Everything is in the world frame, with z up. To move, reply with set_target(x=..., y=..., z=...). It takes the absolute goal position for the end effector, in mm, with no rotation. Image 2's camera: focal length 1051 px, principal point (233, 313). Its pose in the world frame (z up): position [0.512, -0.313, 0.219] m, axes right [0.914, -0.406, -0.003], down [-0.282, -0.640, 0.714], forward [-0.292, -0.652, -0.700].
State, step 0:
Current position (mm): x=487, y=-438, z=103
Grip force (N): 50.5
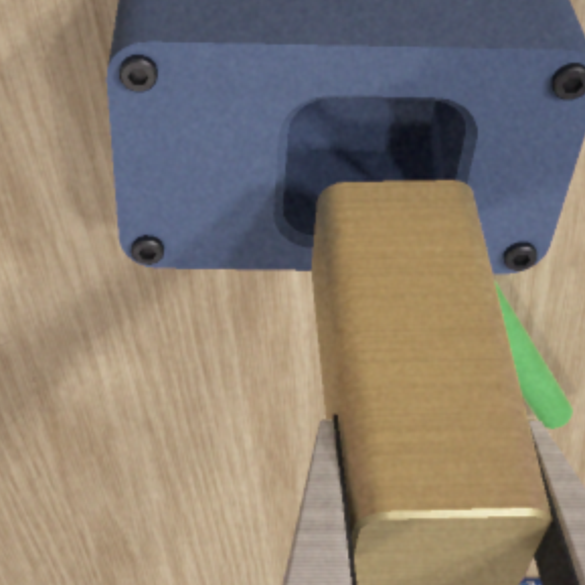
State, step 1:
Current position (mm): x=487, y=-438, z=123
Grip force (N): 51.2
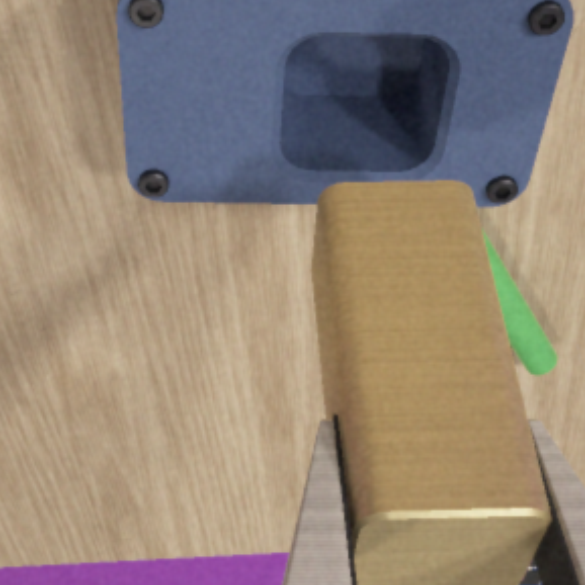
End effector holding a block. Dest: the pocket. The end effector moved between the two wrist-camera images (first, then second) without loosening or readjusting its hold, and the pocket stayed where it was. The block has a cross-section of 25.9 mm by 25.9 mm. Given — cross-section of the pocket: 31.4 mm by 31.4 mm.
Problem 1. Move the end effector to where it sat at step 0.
set_target(x=487, y=-438, z=103)
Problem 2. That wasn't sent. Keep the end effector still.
set_target(x=487, y=-438, z=123)
